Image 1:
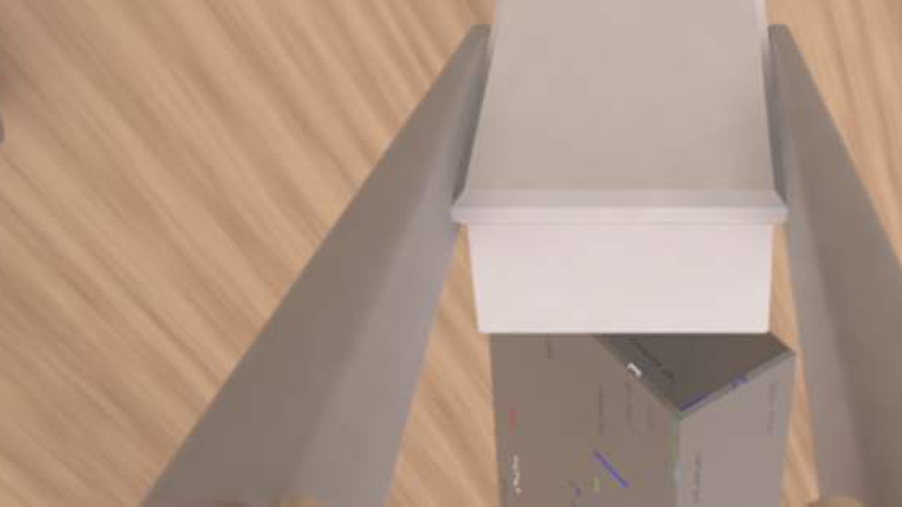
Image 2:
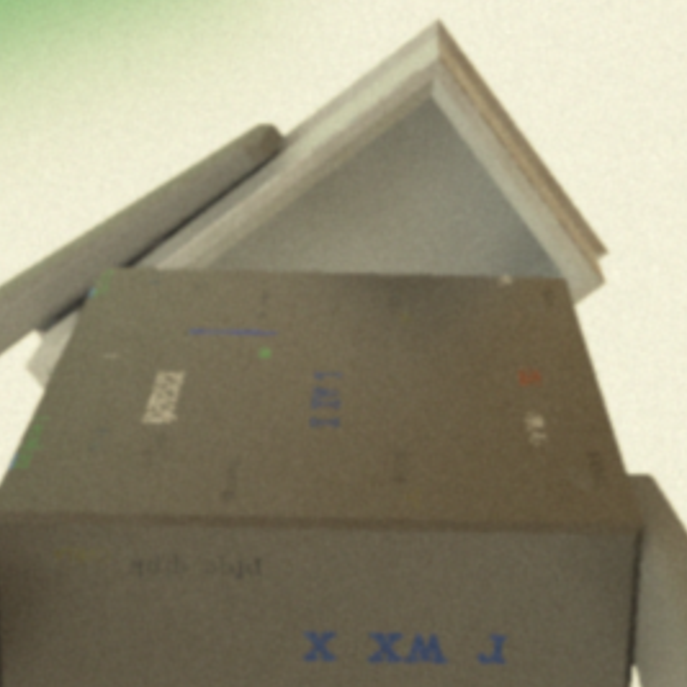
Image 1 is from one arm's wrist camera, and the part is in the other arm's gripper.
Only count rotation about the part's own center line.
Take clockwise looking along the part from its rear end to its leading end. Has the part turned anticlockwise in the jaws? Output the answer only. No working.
no
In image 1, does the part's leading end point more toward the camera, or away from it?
toward
